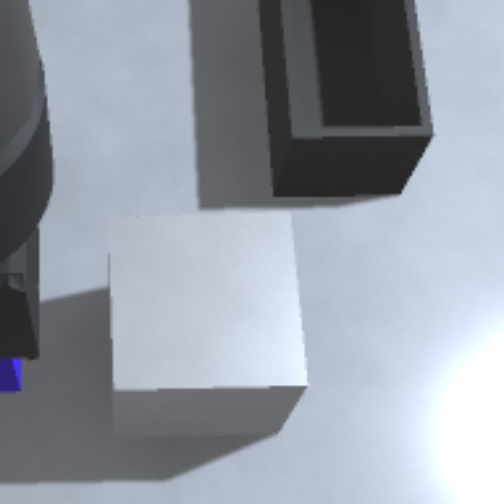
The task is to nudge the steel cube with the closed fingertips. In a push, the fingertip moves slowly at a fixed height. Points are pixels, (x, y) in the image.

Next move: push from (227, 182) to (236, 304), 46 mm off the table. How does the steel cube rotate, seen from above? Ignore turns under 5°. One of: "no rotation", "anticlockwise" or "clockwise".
clockwise
